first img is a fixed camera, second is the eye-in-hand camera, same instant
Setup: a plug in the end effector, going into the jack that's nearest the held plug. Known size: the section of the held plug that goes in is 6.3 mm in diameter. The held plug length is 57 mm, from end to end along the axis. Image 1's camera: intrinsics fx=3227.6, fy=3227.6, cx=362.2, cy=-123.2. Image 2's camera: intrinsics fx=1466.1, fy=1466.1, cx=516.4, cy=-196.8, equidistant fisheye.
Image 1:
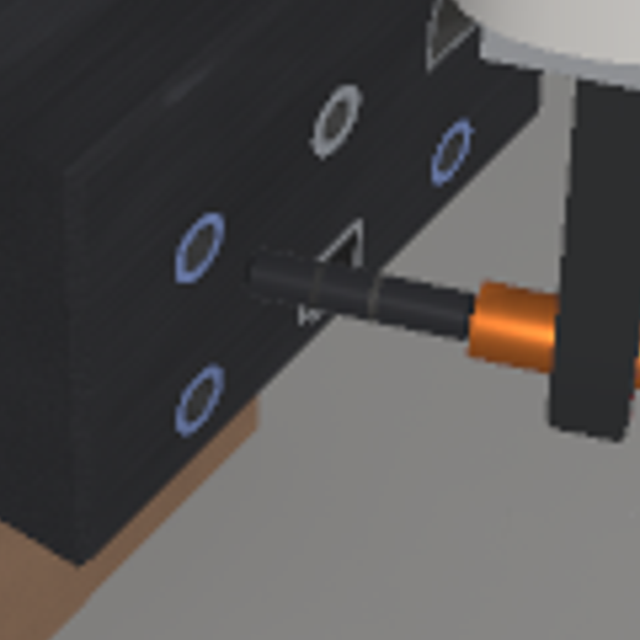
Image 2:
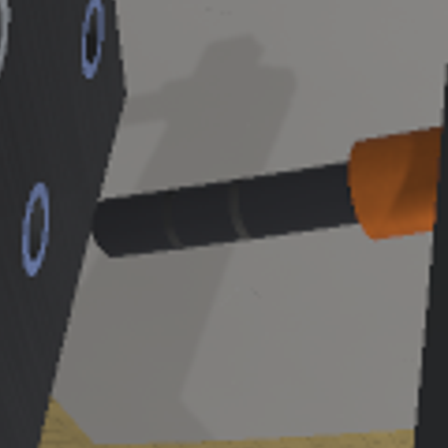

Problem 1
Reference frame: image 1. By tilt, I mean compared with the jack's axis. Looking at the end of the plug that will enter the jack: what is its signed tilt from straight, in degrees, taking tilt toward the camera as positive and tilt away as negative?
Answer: 14°
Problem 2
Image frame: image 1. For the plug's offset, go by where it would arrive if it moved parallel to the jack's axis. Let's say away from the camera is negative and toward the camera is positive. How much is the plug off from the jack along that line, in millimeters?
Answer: -0.8 mm
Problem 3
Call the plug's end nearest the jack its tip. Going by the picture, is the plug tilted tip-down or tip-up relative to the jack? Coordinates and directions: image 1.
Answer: tip-down
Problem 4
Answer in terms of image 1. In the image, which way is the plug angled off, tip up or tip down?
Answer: Tip down
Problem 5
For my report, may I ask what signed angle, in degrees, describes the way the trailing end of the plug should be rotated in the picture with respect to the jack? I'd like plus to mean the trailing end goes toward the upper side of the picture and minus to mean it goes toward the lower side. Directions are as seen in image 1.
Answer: -16°
